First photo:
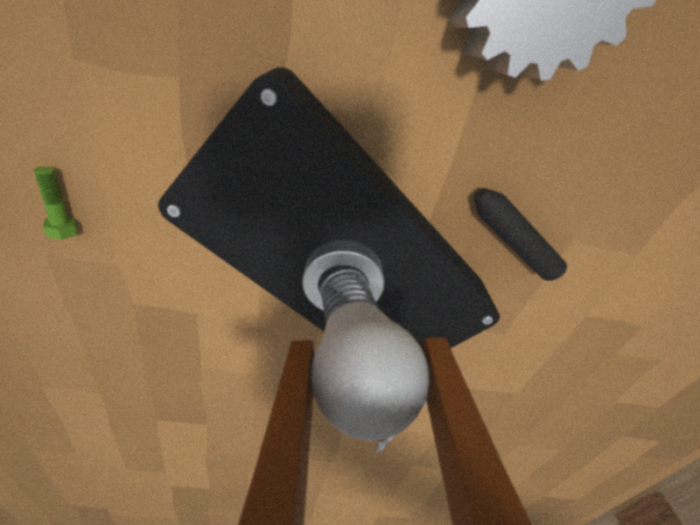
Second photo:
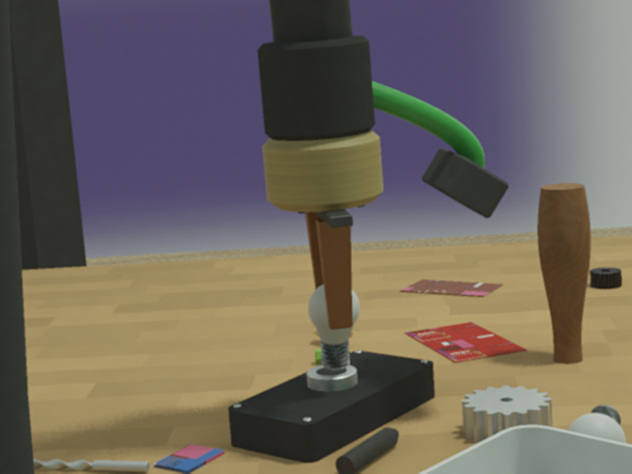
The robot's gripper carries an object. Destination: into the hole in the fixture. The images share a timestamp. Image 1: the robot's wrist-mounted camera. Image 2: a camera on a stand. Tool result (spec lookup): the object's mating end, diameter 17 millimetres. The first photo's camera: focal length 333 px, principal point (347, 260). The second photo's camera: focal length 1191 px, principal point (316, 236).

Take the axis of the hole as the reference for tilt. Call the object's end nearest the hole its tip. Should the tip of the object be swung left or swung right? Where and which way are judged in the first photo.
It should be swung right.
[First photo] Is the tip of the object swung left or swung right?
It's swung left.
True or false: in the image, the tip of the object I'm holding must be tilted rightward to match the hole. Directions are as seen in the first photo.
True
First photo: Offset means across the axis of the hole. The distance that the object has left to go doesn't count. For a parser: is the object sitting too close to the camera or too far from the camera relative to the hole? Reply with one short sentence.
It is too close to the camera.
